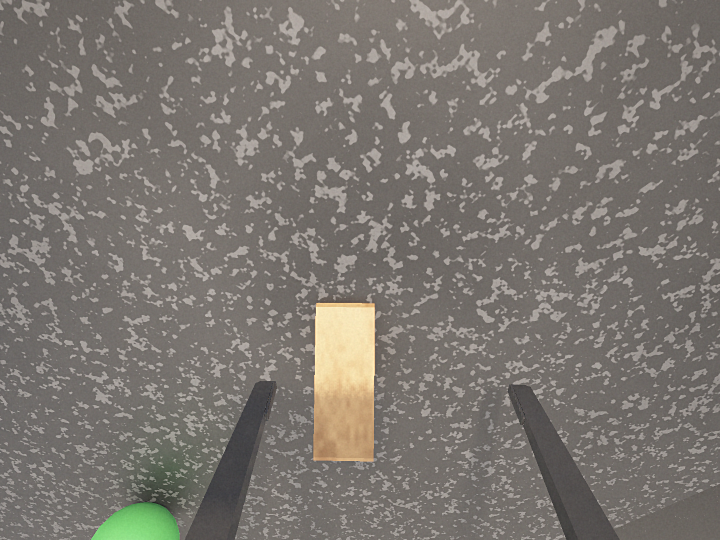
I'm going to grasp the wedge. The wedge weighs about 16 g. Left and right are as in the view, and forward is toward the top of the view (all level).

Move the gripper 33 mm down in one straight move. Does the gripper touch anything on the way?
Yes

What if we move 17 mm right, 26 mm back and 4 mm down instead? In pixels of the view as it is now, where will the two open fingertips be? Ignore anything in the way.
(321, 420) and (531, 423)

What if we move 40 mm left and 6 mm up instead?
(172, 394) and (409, 397)
